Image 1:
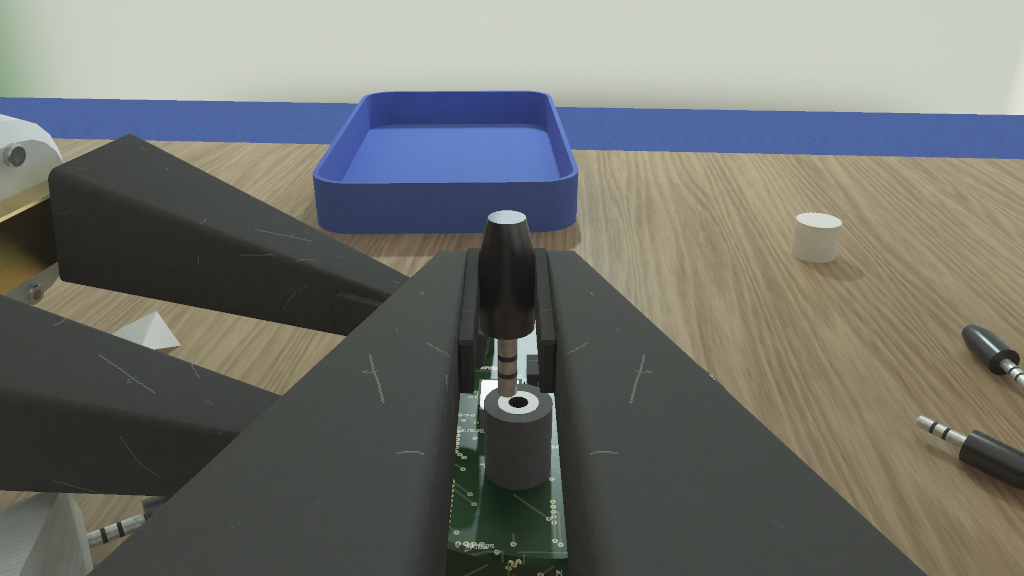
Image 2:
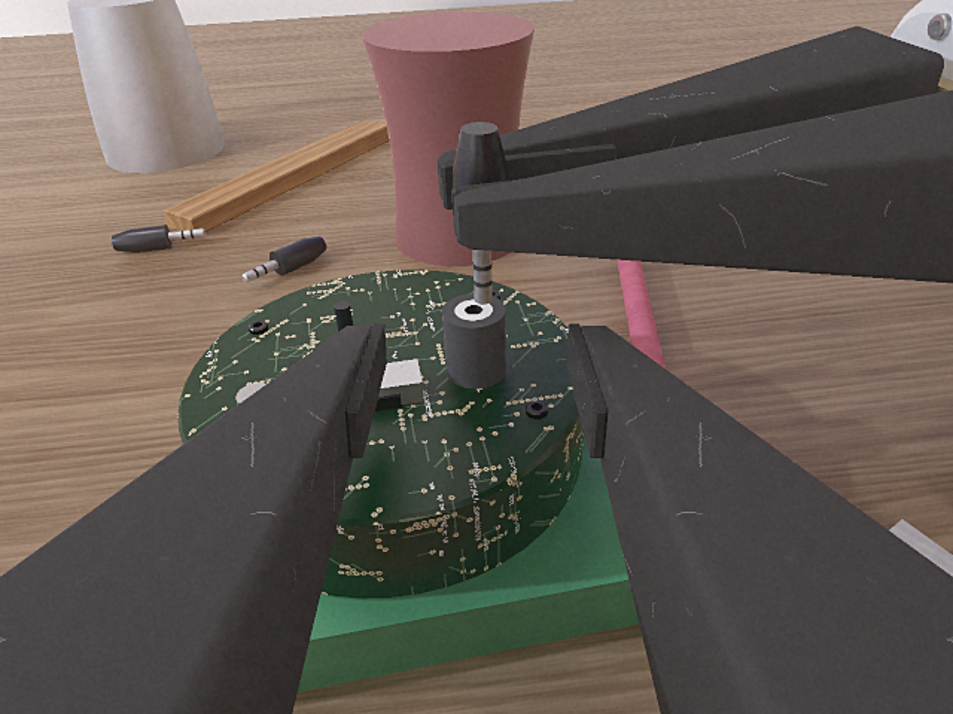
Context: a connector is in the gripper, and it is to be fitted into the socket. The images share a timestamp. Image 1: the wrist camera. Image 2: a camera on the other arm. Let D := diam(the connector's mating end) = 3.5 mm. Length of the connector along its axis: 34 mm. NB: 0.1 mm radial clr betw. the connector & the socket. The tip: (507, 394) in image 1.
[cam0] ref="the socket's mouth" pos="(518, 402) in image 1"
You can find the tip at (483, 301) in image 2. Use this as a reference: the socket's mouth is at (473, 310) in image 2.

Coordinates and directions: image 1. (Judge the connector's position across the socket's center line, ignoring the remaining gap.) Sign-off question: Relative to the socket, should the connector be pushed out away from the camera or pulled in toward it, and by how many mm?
Out away from the camera, 1.6 mm

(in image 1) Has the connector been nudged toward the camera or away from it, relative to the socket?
Toward it

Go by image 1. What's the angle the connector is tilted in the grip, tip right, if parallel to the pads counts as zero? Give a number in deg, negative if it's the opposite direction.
0
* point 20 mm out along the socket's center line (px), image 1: (519, 305)
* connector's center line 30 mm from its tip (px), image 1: (506, 240)
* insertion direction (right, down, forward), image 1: [0.00, 0.90, 0.43]
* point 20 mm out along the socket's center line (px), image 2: (469, 217)
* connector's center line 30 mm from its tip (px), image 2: (479, 151)
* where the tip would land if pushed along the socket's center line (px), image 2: (483, 314)
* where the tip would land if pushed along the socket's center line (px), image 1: (507, 407)

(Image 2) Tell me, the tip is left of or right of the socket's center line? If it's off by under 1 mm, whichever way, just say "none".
right

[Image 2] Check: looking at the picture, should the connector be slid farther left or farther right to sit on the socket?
Farther left
